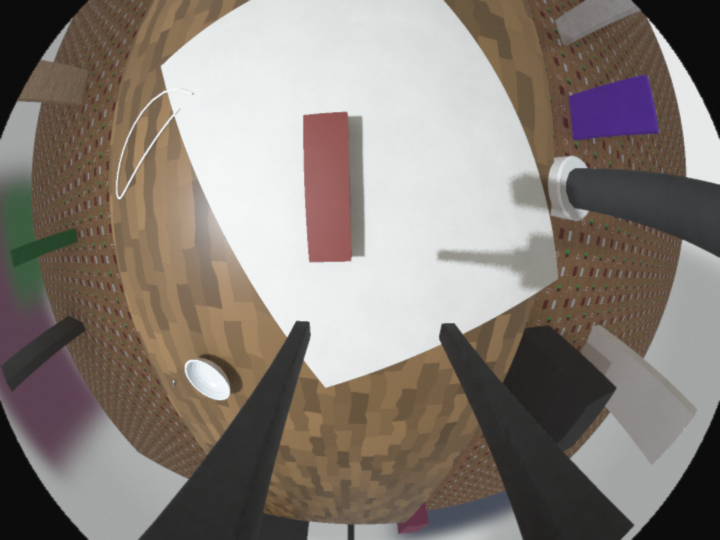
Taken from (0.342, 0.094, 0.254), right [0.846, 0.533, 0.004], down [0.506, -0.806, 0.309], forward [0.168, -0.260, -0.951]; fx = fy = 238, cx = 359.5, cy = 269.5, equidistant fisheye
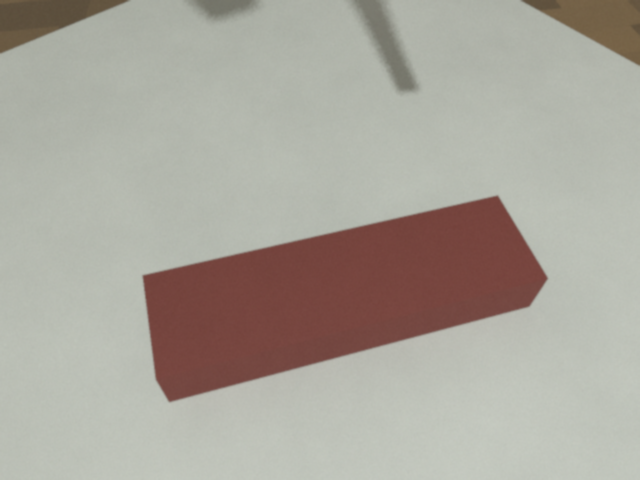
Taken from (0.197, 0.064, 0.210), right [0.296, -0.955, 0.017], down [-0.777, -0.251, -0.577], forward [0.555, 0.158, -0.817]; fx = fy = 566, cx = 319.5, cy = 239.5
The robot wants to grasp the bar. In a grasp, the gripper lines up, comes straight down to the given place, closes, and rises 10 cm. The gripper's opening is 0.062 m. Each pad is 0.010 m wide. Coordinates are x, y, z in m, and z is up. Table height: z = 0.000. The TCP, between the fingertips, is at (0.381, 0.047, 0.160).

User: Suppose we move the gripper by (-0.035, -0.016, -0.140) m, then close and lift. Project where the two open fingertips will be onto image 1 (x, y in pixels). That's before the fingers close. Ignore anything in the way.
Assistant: (299, 249) and (360, 251)

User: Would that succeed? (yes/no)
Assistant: yes
